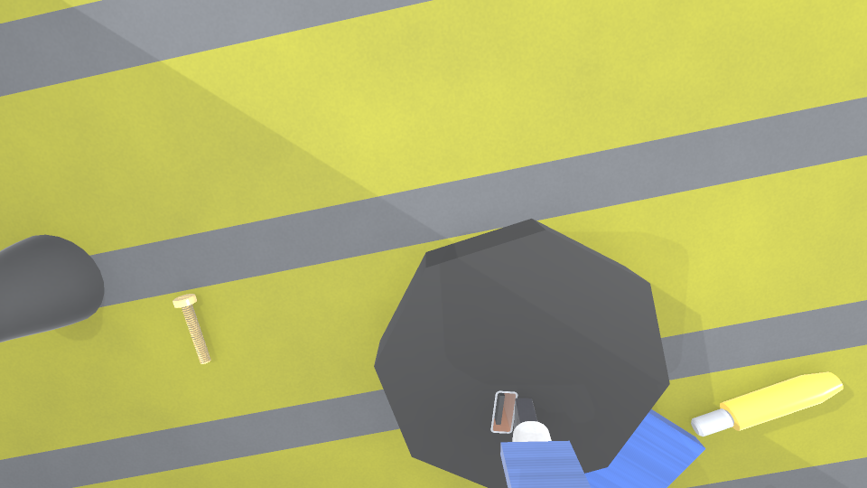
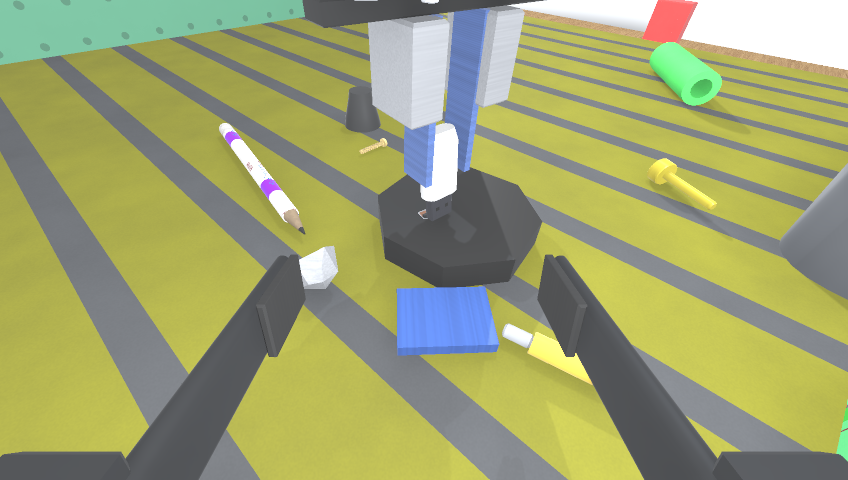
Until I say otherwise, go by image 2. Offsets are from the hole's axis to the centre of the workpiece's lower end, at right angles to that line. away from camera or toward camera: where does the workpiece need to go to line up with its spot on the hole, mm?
away from camera, 3.7 mm
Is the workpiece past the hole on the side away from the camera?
No
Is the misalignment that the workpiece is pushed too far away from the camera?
No
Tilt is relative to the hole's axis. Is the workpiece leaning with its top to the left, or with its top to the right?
Top to the left
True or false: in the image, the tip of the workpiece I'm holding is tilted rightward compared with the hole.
True
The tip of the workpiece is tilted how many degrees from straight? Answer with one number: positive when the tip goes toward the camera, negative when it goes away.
+2°
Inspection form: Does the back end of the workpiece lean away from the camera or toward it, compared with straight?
The back end leans 2° away from the camera.
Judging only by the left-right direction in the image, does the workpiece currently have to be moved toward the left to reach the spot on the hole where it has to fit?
Yes
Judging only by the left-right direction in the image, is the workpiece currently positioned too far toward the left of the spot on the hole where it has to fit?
No
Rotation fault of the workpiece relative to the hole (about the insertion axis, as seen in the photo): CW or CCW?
CCW
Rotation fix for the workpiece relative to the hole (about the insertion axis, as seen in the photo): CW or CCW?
CW
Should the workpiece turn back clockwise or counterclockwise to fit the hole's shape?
clockwise
